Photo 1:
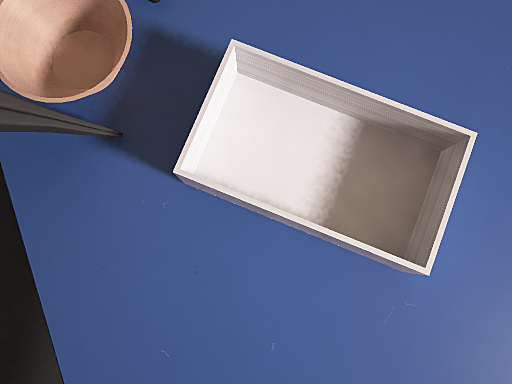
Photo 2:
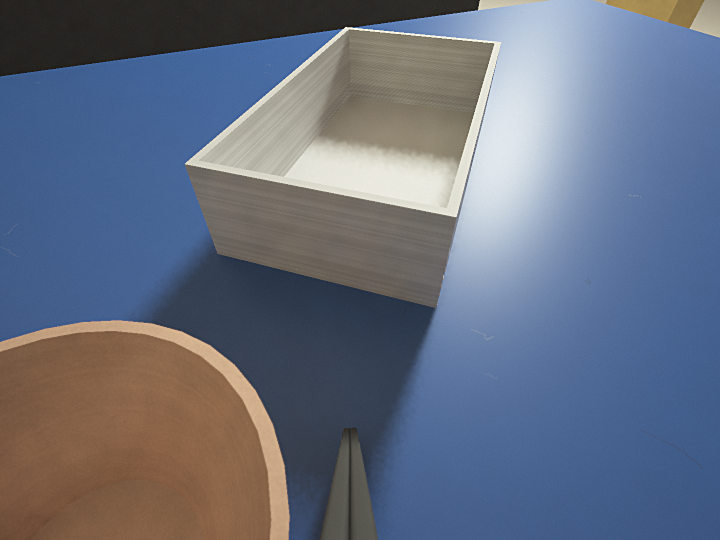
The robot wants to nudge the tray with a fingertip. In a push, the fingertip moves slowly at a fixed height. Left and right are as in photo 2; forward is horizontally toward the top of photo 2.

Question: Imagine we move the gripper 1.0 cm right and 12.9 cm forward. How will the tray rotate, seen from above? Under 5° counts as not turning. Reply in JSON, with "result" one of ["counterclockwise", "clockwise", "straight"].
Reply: {"result": "straight"}
